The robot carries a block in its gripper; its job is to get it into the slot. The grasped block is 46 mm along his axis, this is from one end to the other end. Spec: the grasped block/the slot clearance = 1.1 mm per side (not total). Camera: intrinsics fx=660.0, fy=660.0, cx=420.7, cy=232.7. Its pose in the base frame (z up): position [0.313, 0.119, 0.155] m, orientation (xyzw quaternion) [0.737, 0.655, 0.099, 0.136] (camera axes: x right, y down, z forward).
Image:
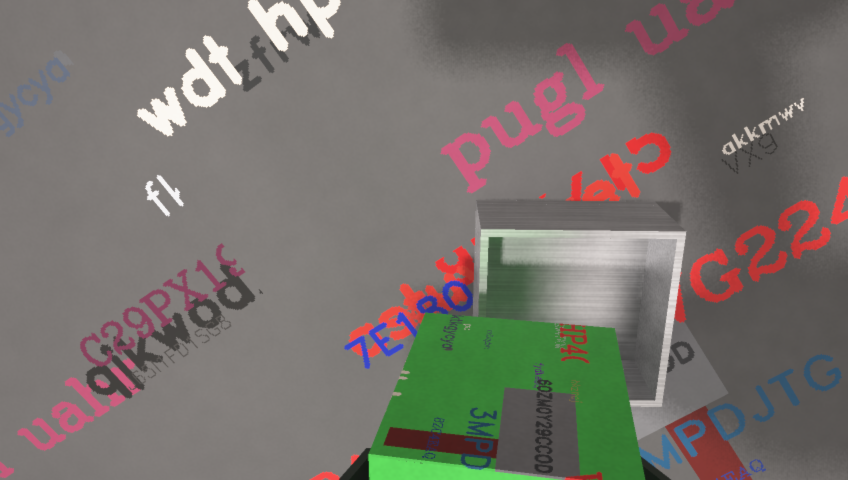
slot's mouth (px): (575, 322)
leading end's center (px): (513, 400)
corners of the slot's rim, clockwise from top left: (488, 236), (677, 238), (655, 400), (482, 397)
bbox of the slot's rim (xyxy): [482, 236, 677, 400]
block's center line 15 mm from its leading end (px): (509, 444)
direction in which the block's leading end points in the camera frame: [0.18, -0.32, 0.93]
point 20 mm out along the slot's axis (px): (594, 369)
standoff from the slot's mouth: 13 mm
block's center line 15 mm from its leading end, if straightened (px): (521, 445)
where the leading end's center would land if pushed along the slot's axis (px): (507, 367)
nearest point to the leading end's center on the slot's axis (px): (587, 351)

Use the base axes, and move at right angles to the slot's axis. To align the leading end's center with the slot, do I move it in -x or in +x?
-x

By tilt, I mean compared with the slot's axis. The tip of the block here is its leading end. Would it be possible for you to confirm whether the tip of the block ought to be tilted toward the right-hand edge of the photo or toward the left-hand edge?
It ought to be tilted toward the left-hand edge.

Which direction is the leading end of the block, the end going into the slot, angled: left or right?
right

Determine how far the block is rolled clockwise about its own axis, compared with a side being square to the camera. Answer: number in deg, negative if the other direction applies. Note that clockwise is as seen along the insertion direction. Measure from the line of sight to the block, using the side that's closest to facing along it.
-2

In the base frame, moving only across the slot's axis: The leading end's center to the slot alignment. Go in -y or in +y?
+y

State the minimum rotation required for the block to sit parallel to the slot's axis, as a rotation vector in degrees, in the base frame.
[-9, 1, 0]

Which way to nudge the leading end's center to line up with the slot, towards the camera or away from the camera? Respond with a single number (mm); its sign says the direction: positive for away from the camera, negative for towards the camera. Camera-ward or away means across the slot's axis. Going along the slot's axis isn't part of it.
-7

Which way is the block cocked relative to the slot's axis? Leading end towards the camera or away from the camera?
away

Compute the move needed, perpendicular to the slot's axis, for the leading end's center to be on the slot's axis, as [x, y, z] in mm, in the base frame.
[-10.0, 15.8, 0.0]
